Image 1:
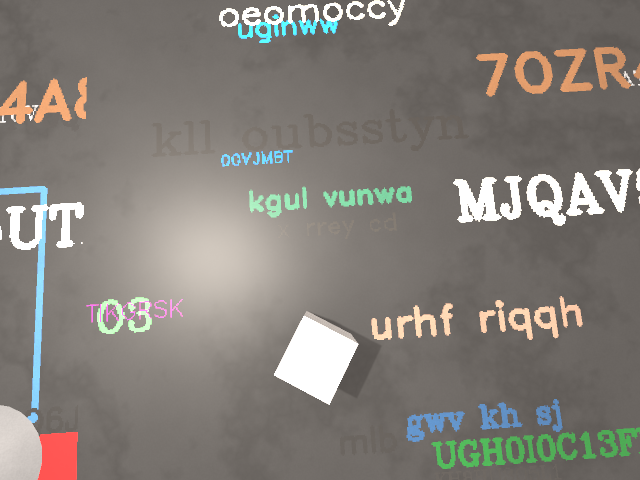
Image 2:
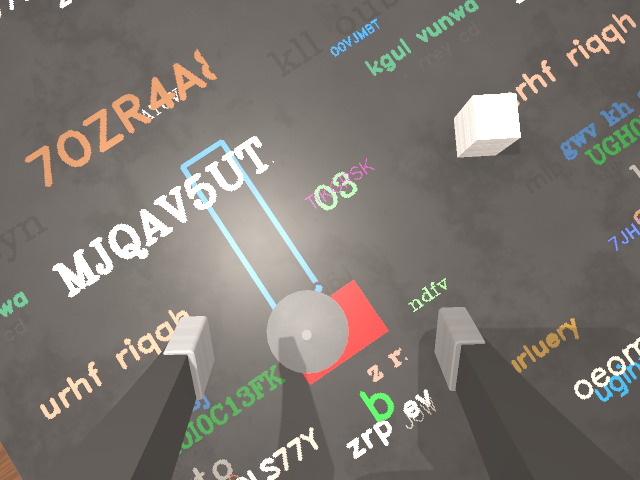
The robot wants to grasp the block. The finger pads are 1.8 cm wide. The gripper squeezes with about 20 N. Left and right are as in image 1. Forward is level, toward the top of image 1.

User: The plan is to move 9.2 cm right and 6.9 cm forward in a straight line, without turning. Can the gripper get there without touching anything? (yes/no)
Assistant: yes
